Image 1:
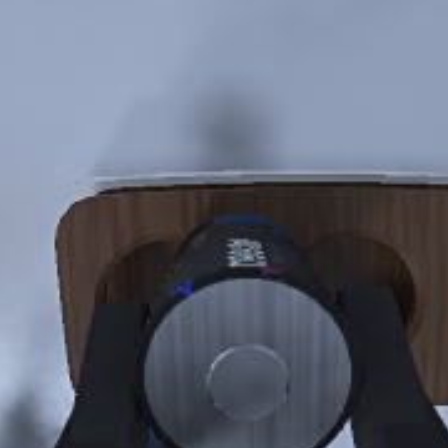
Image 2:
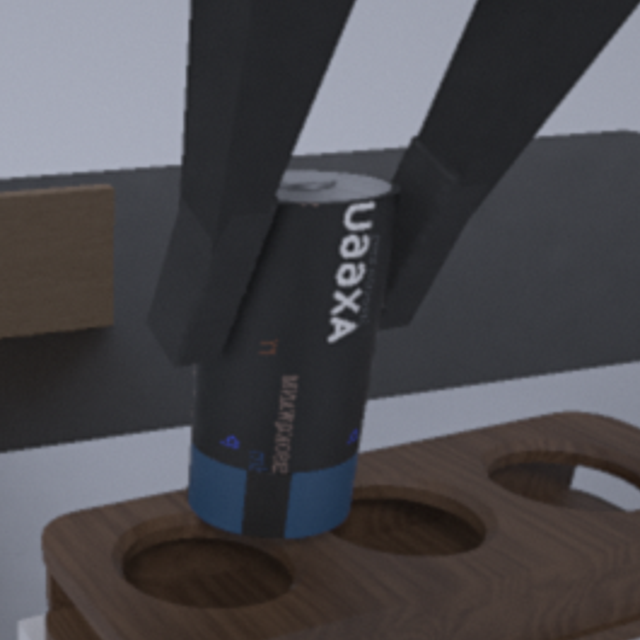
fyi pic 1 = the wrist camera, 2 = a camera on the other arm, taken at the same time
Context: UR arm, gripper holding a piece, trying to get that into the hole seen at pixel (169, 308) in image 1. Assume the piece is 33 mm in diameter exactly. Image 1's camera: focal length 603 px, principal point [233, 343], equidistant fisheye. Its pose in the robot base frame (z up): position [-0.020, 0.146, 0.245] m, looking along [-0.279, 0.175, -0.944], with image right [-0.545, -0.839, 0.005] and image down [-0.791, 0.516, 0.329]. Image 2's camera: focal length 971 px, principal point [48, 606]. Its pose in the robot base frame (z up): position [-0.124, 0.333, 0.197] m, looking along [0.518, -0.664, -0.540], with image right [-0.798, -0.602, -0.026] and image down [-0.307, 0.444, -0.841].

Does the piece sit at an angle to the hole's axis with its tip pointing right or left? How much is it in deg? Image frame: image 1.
0°

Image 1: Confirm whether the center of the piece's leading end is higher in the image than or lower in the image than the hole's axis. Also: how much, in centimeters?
higher, 0.8 cm

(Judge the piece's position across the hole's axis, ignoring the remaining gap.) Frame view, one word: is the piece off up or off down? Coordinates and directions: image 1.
up

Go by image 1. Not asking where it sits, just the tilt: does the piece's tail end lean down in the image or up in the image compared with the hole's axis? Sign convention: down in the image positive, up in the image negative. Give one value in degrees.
0

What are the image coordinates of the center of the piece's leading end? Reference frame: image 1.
[239, 281]

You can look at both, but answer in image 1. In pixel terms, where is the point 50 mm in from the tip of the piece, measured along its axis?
[245, 353]

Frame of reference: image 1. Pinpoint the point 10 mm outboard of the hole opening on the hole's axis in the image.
[165, 320]

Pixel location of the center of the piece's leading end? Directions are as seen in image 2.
[267, 501]

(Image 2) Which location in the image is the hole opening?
[208, 556]

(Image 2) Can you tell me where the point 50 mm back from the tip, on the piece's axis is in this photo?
[294, 250]

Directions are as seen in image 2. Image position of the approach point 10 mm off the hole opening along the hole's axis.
[211, 511]

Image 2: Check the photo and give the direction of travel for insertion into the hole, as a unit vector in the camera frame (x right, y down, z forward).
[0.03, 0.84, 0.54]

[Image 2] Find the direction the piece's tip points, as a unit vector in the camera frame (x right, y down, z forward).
[0.02, 0.84, 0.54]

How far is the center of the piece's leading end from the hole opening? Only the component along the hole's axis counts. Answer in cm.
0.5 cm

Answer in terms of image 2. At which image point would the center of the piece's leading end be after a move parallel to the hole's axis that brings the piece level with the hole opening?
[264, 522]

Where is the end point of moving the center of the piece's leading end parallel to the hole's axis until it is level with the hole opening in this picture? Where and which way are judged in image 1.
[239, 277]
